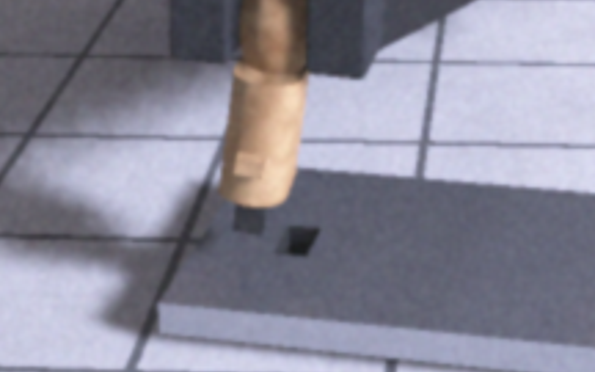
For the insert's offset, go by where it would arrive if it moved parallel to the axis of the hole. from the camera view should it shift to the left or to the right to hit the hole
to the right

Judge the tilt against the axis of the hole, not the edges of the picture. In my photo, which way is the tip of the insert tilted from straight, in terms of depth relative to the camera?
Toward the camera

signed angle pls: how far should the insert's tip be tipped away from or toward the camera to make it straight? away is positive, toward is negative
+5°

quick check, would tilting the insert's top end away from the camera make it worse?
yes

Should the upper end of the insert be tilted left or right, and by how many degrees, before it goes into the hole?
Left, 10 degrees

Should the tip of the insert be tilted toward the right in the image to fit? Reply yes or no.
yes

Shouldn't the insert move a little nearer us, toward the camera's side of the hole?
No
